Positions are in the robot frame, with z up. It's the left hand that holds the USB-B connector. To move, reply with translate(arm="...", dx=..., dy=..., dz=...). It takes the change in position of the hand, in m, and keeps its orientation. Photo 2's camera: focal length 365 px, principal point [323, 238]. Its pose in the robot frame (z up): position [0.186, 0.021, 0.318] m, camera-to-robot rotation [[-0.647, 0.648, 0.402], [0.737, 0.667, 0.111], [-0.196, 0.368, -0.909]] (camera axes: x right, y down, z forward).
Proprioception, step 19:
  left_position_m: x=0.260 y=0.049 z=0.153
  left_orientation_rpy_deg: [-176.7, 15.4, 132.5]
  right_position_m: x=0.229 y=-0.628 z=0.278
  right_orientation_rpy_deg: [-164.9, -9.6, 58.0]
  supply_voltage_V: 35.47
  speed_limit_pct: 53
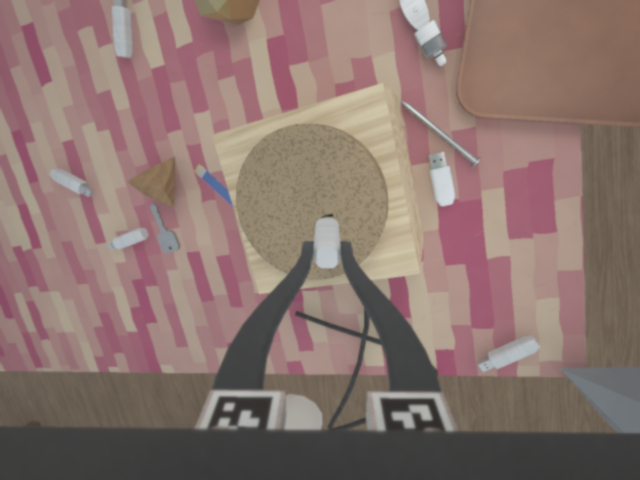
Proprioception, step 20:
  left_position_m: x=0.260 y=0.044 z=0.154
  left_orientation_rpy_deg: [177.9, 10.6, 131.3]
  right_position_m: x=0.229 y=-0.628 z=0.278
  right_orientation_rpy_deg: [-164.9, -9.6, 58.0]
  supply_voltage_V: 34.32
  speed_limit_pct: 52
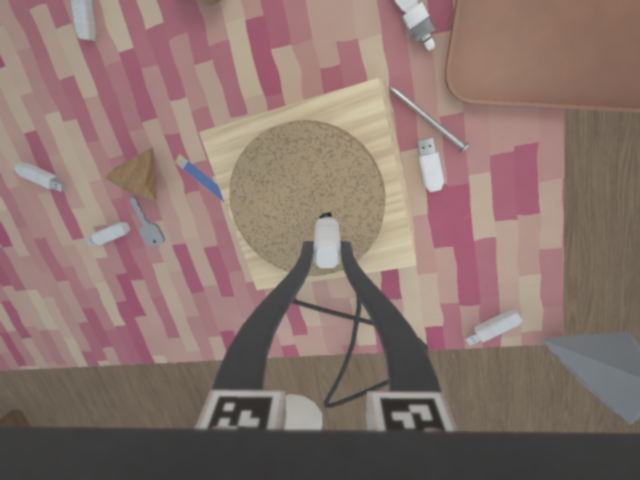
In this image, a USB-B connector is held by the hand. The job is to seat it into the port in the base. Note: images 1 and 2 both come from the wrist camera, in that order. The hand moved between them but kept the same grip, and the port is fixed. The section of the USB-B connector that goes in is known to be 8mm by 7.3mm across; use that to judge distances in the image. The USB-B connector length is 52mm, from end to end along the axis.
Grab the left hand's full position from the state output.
x=0.260 y=0.044 z=0.154
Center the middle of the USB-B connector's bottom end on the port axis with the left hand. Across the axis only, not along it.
translate(arm="left", dx=0.003, dy=-0.001, dz=0.000)
